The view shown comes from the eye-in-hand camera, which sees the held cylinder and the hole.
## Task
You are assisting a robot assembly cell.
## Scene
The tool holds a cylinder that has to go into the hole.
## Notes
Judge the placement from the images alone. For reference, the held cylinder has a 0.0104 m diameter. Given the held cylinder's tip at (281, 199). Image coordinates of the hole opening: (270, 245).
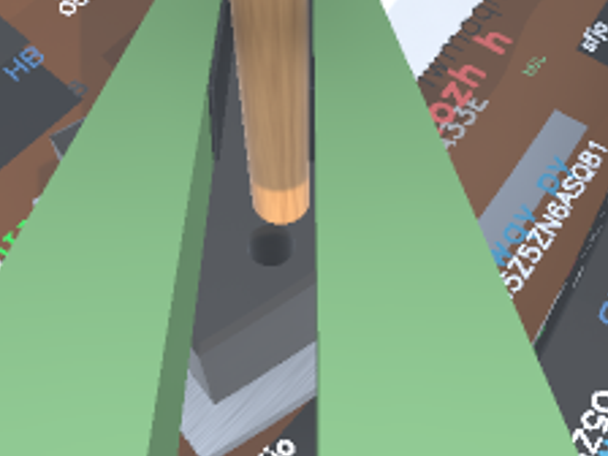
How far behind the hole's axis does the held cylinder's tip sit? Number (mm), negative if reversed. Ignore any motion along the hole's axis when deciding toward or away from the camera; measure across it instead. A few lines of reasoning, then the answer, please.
Bottom at (281, 199), hole at (270, 245)
Gap along the axis ≈ 38.5 mm
Pushed straight in, it lands at (285, 280)
Its miss has a component of 35.9 px toward the viewer
Scale that way ≈ 4.03 px/mm
Offset = 35.9 / 4.03 = 8.9 mm
=> -8.9

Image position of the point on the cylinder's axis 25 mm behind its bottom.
(276, 125)

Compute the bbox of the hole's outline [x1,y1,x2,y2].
[246, 224, 294, 266]

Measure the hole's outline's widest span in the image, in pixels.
48

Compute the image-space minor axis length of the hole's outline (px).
42

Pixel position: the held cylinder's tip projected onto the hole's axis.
(264, 158)

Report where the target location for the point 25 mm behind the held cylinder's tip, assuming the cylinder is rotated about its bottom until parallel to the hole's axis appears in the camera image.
(277, 126)
